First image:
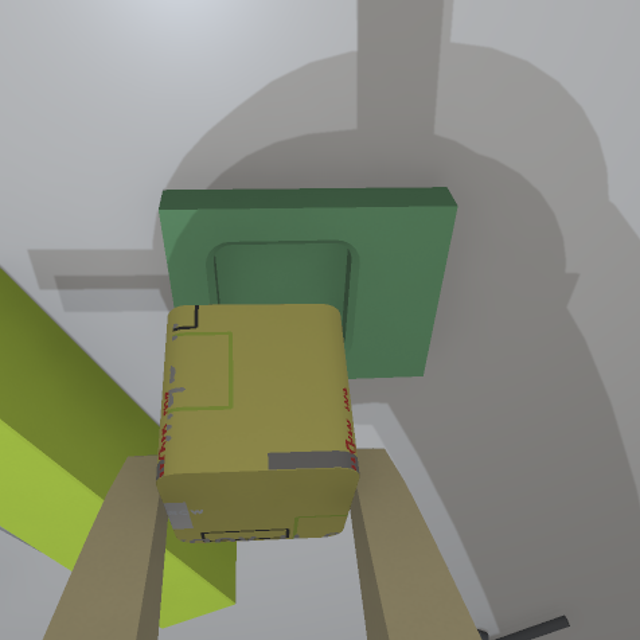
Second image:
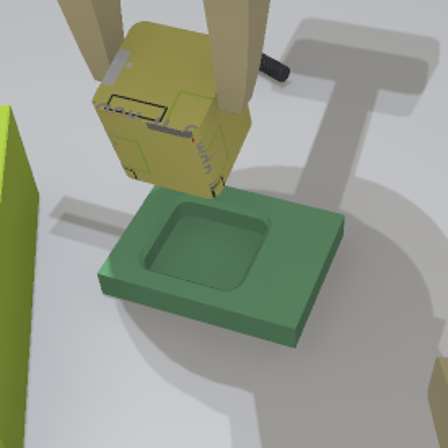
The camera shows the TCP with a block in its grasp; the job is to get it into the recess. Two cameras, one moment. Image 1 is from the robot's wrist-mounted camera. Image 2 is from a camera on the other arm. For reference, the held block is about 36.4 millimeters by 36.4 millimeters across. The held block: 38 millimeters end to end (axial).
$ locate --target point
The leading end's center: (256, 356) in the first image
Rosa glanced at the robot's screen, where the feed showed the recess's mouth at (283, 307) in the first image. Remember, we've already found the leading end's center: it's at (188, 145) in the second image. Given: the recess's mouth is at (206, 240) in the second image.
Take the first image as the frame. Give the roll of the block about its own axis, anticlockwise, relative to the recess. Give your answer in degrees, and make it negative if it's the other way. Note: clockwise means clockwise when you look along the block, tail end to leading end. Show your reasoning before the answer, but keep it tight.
Across its leading end, its midline runs from (176, 358) to (334, 355)
Matched to the recess, that would run from (176, 359) to (334, 354)
So it's rolled about 1° clockwise
=> -1
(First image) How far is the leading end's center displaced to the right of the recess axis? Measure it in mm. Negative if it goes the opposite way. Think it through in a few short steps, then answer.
Leading end at (256, 356), recess at (283, 307)
Gap along the axis ≈ 34.6 mm
Pushed straight in, it lands at (254, 276)
Its miss has a component of 28.0 px to the left
Scale that way ≈ 3.6 px/mm
Offset = 28.0 / 3.6 = 7.8 mm
=> -7.8
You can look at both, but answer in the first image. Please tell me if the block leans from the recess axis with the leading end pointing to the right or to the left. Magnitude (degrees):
1 degree right
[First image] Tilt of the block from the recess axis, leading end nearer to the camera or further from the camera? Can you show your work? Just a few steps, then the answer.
Leading end at (256, 356)
30 mm back along its center line: (259, 475)
If it were straight, that would be at (258, 453)
The difference has a component of 25.2 px further from the camera
At about 3.28 px/mm, that's 25.2 / 3.28 = 7.7 mm
Its tail end leans asin(7.7 / 30) = 15° that way, so its leading end points nearer to the camera
=> nearer
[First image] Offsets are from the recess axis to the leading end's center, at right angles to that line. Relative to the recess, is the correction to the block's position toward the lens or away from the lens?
Away from the lens
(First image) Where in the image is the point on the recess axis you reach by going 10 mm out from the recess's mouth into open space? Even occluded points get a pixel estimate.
(285, 328)
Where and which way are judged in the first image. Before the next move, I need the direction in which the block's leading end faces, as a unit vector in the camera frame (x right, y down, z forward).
[-0.07, -0.86, 0.51]
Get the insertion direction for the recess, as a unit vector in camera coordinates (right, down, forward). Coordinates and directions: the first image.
[-0.09, -0.69, 0.71]
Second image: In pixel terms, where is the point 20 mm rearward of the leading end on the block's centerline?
(176, 109)
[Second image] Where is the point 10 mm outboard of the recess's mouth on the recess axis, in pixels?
(203, 221)
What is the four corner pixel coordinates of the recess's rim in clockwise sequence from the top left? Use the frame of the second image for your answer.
(180, 195), (270, 218), (234, 289), (138, 263)
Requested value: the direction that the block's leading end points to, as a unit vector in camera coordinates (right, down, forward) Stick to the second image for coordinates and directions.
[0.10, 0.41, 0.91]
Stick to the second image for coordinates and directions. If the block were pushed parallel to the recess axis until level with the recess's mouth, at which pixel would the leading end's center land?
(197, 216)
